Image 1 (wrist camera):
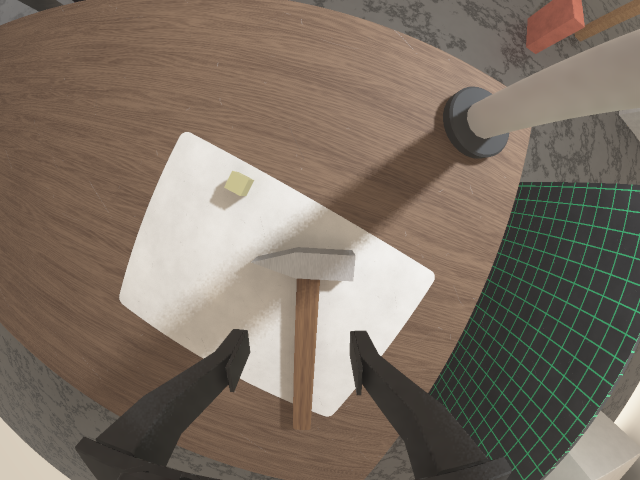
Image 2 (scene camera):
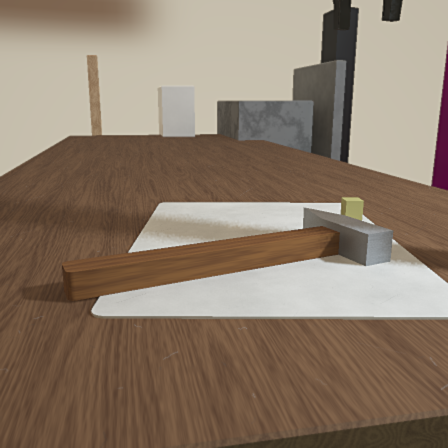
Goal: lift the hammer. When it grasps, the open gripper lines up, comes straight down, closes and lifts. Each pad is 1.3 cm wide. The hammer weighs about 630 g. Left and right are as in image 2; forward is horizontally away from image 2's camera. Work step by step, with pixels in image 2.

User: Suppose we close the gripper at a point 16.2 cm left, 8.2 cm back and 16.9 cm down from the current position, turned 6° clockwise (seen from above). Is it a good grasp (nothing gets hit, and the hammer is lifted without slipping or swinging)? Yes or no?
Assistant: Open fingertips: (161, 232) and (180, 248)
Their height above the table: 3.1 cm
Way in: clear.
Between the pads: nothing. They close 1.0 cm short of it.
Answer: No
